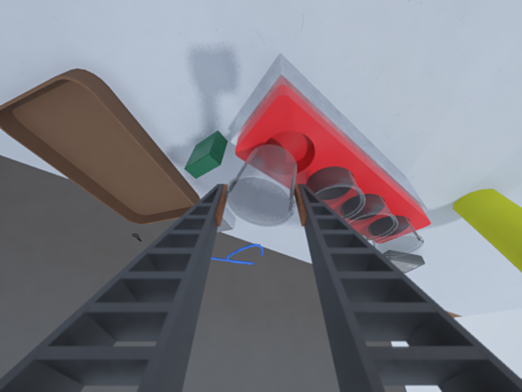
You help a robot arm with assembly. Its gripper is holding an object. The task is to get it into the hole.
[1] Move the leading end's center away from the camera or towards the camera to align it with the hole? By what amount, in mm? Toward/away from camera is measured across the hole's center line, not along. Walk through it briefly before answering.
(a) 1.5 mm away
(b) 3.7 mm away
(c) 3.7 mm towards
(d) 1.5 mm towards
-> Leading end at [271, 167], hole at [288, 155]
Gap along the axis ≈ 8.0 mm
Pushed straight in, it lands at [272, 160]
Its miss has a component of 4.3 px away from the camera
Scale that way ≈ 1.15 px/mm
Offset = 4.3 / 1.15 = 3.7 mm
=> c
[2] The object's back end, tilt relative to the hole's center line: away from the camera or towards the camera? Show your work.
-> Leading end at [271, 167]
30 mm back along its center line: [261, 196]
If it were straight, that would be at [271, 199]
The difference has a component of 2.2 px towards the camera
At about 1.14 px/mm, that's 2.2 / 1.14 = 1.9 mm
Its back end leans asin(1.9 / 30) = 4° that way, so its leading end points away from the camera
=> towards
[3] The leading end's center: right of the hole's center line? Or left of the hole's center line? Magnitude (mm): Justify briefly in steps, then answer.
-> Leading end at [271, 167], hole at [288, 155]
Gap along the axis ≈ 8.0 mm
Pushed straight in, it lands at [272, 160]
Its miss has a component of 16.1 px left
Scale that way ≈ 1.4 px/mm
Offset = 16.1 / 1.4 = 11.5 mm
=> left, 11.5 mm
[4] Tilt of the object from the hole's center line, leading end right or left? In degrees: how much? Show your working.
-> Leading end at [271, 167]
30 mm back along its center line: [261, 196]
If it were straight, that would be at [271, 199]
The difference has a component of 9.6 px left
At about 1.68 px/mm, that's 9.6 / 1.68 = 5.7 mm
Its back end leans asin(5.7 / 30) = 11° that way, so its leading end points right
=> right, 11°
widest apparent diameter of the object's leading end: 50 px
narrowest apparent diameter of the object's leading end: 40 px
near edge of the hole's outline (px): [288, 130]
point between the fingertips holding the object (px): [261, 188]
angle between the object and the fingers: 17°
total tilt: 12°
